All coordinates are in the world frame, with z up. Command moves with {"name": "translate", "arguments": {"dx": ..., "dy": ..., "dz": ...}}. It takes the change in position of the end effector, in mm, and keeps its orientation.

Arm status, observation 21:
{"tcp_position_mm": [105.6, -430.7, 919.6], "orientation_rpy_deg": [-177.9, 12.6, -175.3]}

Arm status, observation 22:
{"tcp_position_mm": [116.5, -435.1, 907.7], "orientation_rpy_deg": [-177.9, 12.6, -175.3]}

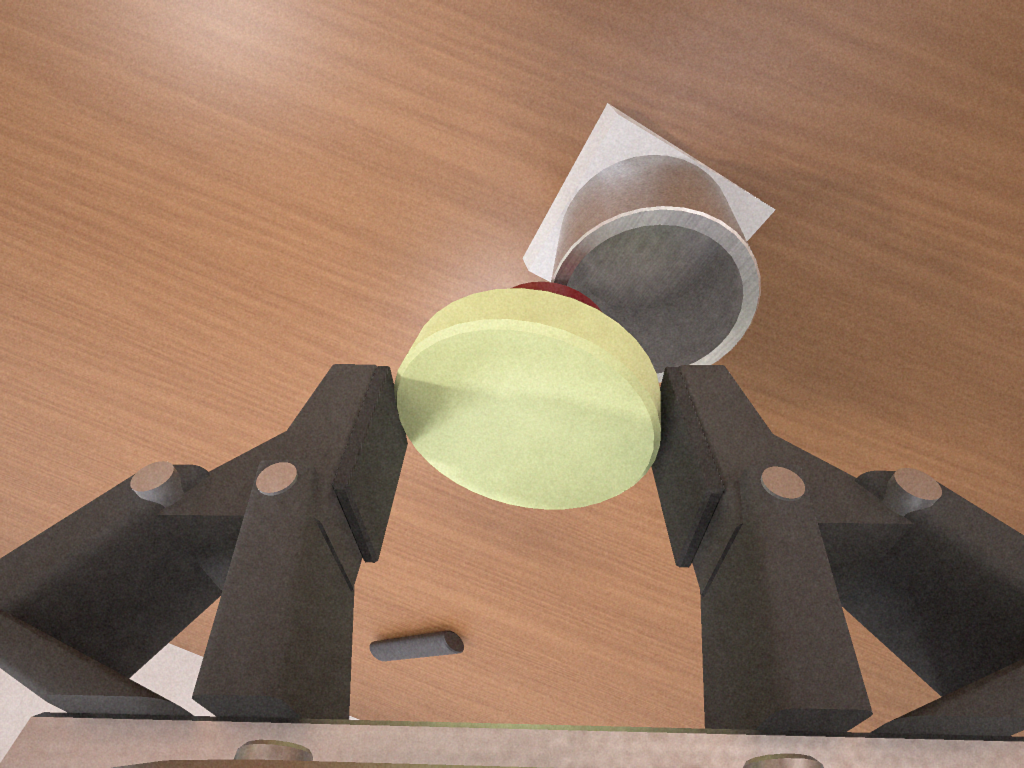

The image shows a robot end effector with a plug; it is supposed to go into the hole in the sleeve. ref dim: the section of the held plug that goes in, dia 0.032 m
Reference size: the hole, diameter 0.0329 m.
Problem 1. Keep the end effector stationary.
{"name": "translate", "arguments": {"dx": 0.0, "dy": 0.0, "dz": 0.0}}

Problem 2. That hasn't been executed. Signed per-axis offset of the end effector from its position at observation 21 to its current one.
[10.9, -4.4, -11.9]
